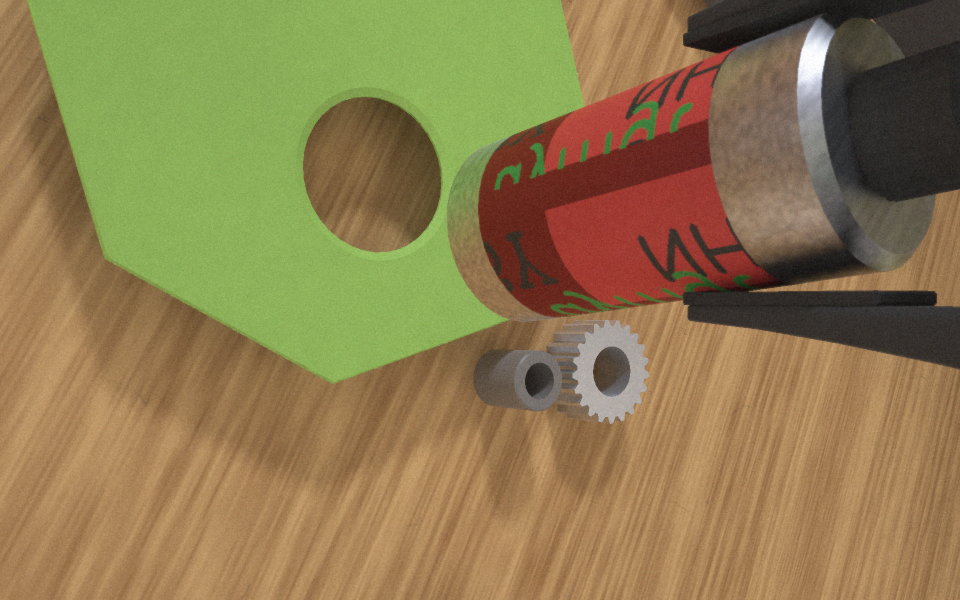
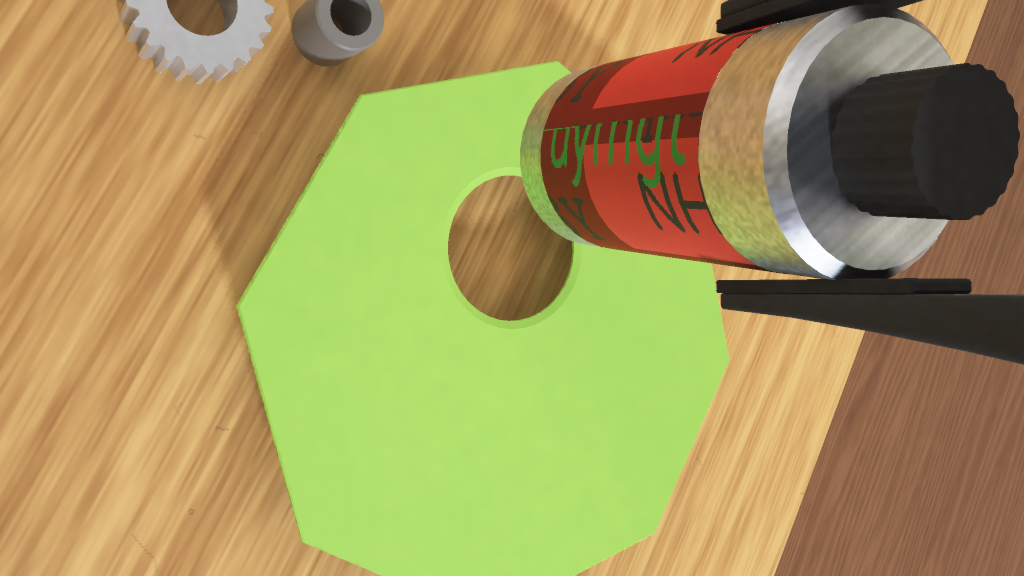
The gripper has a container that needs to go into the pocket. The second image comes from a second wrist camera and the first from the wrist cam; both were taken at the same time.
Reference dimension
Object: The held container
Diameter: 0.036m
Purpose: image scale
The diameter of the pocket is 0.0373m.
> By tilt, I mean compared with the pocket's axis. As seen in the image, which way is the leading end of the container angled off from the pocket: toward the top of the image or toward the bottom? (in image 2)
top

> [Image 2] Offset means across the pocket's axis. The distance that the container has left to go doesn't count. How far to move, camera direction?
4.6 mm away from the camera.

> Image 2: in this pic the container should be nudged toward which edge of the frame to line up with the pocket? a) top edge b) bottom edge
b

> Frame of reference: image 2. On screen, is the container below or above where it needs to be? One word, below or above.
above

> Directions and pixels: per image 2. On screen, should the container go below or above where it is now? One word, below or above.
below

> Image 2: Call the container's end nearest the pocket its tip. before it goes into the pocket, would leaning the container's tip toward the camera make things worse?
no

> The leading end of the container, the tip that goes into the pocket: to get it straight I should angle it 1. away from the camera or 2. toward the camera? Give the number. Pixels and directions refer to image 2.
2

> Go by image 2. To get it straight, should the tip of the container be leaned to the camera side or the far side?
Lean it 6° to the camera side.
